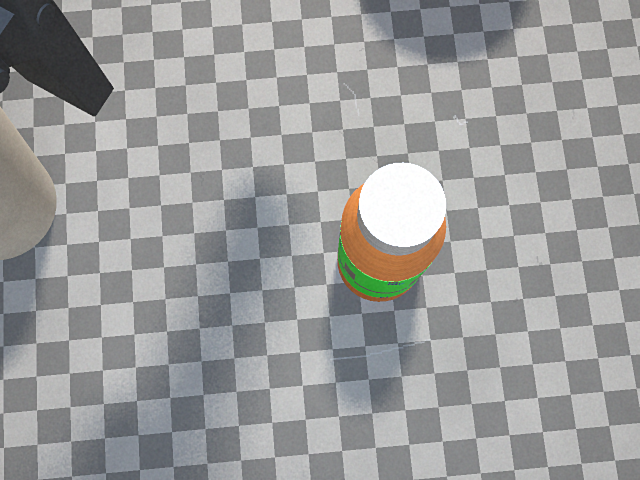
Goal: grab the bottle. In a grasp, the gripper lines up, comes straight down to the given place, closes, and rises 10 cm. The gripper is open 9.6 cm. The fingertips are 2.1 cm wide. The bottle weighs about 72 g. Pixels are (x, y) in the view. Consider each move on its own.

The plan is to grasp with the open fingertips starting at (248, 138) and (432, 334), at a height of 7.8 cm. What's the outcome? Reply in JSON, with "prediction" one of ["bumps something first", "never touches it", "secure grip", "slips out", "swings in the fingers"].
{"prediction": "slips out"}

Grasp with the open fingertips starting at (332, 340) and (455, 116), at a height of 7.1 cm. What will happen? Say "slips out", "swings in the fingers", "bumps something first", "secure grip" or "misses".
secure grip

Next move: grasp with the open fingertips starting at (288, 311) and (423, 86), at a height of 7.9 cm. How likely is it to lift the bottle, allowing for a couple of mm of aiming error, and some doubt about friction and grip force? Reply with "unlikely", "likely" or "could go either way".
could go either way

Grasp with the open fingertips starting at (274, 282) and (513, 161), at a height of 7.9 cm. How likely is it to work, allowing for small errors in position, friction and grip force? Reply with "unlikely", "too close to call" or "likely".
likely

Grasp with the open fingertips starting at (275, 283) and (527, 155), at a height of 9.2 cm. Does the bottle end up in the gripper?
Yes.

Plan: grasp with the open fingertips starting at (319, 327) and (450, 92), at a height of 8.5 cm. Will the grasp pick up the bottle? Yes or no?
Yes

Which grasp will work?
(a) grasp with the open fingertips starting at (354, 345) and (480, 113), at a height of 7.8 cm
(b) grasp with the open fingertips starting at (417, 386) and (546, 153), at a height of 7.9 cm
(a)

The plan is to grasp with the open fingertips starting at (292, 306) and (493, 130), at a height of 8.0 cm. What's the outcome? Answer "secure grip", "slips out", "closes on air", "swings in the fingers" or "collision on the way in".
secure grip
